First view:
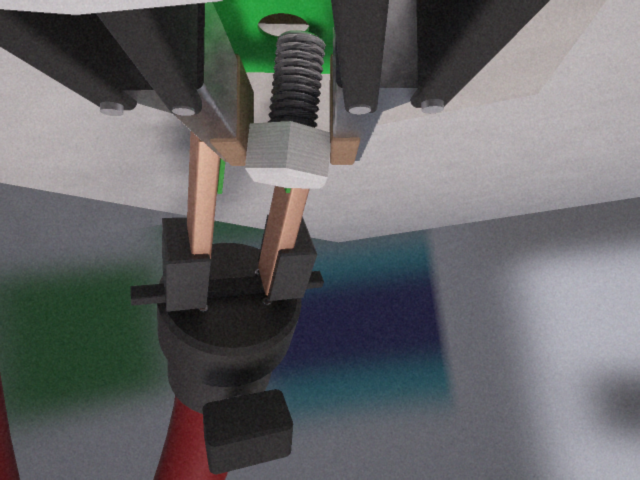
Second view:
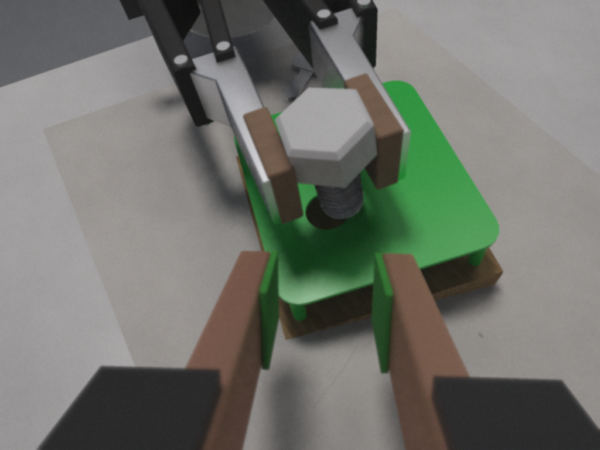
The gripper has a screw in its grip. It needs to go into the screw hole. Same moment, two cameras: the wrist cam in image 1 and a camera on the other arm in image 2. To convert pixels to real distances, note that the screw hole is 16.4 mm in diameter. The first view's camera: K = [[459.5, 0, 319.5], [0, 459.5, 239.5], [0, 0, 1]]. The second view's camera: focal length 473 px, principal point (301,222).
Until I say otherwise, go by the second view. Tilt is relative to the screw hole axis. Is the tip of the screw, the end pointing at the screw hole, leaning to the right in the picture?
Yes
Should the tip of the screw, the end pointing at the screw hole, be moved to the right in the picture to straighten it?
No
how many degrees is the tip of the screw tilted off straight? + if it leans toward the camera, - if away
-4°
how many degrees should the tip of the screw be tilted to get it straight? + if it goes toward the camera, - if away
+4°
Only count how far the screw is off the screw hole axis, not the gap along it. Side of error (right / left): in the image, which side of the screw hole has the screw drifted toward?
Right
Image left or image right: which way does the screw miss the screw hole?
Image right
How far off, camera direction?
0.8 mm too far from the camera.
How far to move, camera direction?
0.8 mm toward the camera.
